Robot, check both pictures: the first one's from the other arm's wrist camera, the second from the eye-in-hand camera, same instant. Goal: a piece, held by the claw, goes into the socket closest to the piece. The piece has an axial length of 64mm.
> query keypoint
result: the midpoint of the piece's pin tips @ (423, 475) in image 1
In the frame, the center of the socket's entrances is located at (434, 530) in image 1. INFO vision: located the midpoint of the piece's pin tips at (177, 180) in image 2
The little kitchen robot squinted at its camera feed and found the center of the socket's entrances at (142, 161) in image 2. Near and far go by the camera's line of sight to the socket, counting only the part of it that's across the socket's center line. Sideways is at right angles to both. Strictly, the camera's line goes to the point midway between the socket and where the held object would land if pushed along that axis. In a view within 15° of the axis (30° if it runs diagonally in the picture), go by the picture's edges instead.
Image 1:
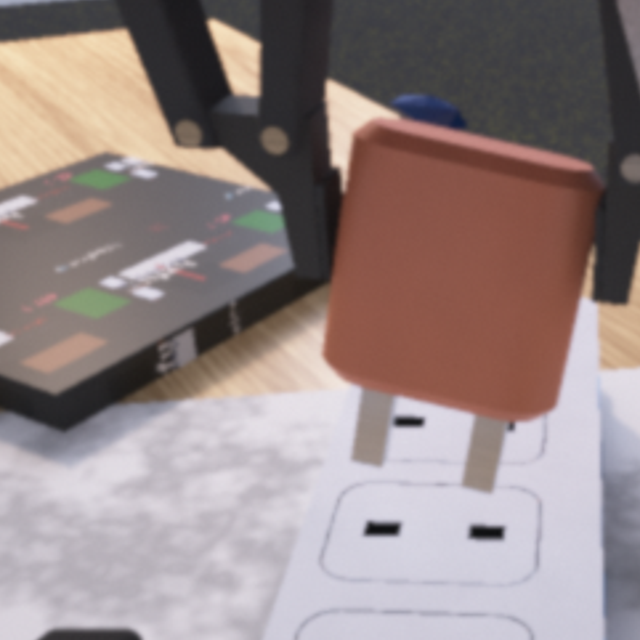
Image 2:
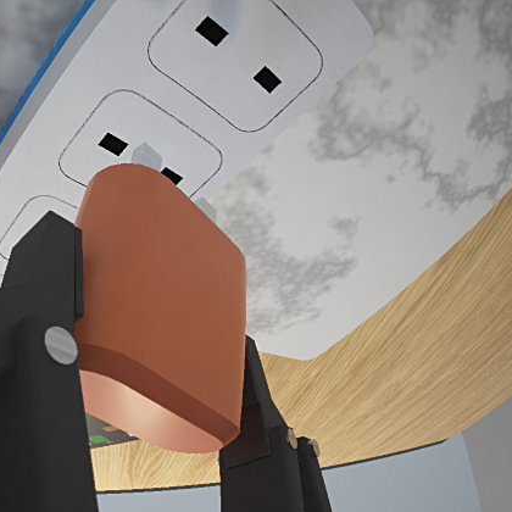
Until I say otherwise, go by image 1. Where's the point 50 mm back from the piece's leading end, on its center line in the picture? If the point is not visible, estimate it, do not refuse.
(468, 223)
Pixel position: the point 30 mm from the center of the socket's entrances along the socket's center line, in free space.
(430, 407)
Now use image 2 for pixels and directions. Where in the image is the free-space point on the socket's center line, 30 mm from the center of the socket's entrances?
(156, 226)
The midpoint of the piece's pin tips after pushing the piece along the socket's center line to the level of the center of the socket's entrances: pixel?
(164, 140)
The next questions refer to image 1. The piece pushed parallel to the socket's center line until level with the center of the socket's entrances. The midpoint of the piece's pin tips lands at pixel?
(426, 559)
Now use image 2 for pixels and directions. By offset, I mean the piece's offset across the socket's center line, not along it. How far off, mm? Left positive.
-8.3 mm
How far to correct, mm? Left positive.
8.3 mm
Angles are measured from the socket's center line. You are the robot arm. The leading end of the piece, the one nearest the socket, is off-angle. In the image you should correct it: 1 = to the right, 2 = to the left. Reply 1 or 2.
2
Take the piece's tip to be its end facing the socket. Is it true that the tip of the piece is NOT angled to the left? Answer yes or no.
yes
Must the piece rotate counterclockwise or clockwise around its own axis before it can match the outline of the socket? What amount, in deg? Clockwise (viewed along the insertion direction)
counterclockwise, 7.0 degrees
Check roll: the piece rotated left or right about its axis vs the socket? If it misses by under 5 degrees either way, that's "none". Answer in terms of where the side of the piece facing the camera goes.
right
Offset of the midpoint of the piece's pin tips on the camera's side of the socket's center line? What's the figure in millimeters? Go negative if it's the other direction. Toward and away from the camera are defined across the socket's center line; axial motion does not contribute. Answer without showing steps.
5.7
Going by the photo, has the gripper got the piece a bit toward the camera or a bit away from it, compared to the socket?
A bit toward the camera, 5.7 mm.
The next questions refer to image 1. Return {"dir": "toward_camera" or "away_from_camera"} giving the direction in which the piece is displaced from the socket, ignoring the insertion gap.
{"dir": "toward_camera"}
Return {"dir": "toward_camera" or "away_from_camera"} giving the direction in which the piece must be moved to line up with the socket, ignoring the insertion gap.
{"dir": "away_from_camera"}
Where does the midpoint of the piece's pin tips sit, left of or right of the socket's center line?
left
